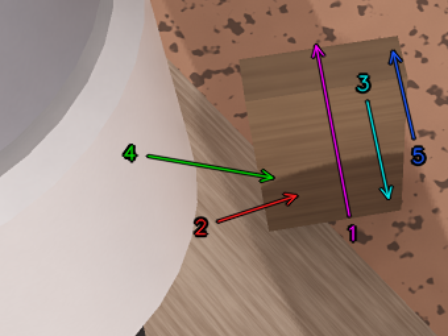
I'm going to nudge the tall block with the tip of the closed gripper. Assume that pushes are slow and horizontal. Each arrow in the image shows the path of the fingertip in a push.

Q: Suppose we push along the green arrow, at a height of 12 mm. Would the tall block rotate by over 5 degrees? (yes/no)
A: no
